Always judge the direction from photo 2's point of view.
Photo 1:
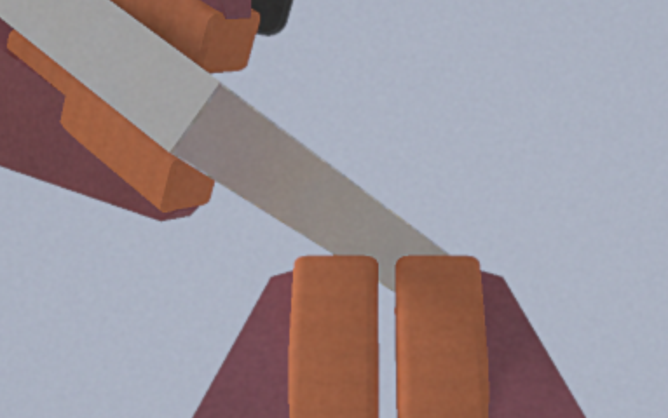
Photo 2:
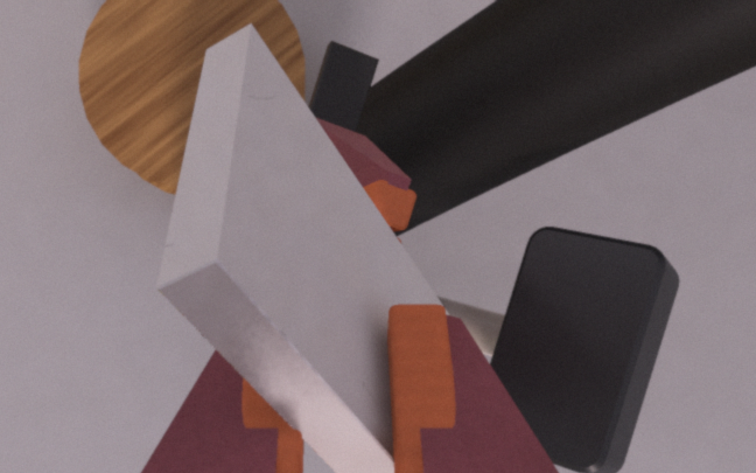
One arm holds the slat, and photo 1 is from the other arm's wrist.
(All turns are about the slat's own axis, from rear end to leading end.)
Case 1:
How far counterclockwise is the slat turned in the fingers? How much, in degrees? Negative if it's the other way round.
30
